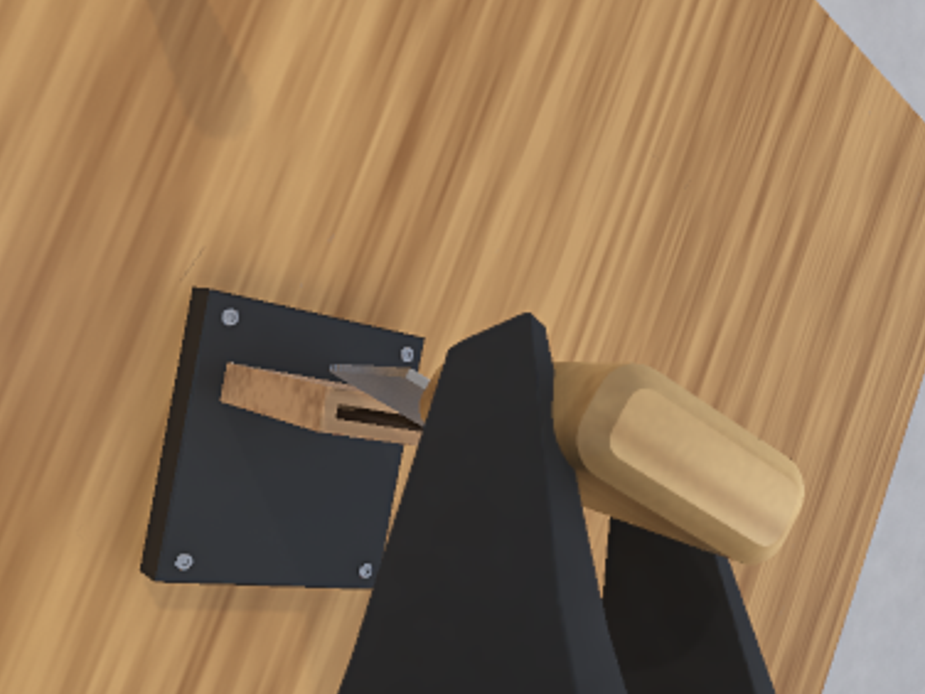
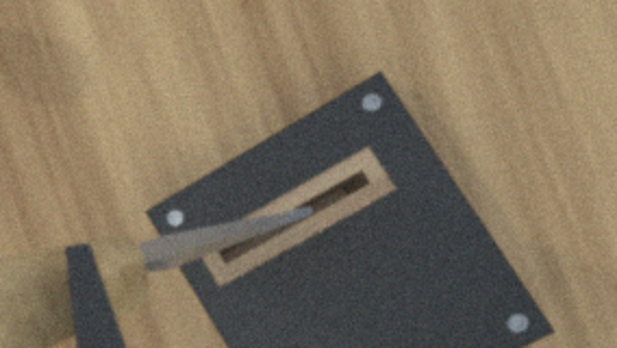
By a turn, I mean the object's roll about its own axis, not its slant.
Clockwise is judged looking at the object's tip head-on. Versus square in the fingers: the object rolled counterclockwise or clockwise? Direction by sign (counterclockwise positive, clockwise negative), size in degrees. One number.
-3
